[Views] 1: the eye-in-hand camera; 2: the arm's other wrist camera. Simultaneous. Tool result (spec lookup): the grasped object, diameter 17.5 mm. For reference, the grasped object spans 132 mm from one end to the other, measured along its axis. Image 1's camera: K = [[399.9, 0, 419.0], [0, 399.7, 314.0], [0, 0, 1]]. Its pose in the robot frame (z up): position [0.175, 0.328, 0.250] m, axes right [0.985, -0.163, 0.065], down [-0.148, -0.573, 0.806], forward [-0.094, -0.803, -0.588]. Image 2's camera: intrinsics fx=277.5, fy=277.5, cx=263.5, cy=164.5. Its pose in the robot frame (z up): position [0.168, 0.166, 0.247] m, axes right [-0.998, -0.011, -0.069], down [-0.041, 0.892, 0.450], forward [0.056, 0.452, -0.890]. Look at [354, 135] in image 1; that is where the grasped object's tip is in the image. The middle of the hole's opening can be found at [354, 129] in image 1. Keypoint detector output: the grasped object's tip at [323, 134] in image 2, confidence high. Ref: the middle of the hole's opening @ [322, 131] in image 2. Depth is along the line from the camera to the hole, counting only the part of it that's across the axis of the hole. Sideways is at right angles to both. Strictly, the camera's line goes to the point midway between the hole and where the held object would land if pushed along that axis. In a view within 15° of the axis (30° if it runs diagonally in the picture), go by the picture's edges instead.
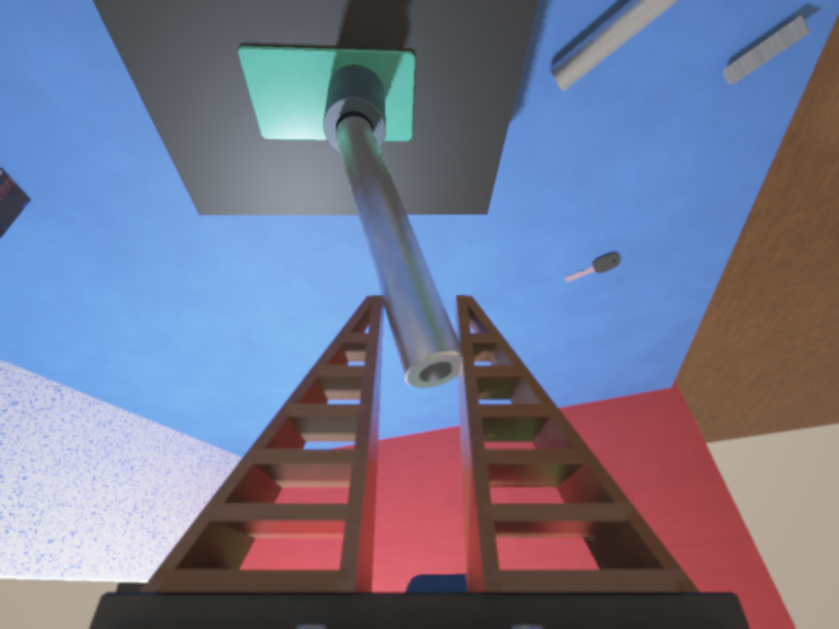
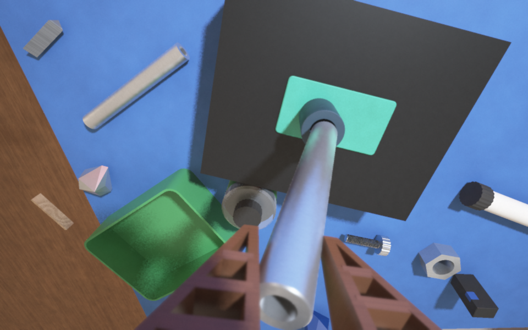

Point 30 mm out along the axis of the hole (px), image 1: [352, 167]
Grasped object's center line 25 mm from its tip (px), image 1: [364, 163]
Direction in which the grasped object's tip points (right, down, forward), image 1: [-0.27, -0.75, 0.60]
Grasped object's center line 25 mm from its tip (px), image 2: [320, 148]
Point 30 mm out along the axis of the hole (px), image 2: [329, 149]
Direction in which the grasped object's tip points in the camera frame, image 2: [0.27, -0.44, 0.86]
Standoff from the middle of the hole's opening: 5 mm
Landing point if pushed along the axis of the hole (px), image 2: [323, 131]
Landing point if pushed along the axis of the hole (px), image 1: [354, 130]
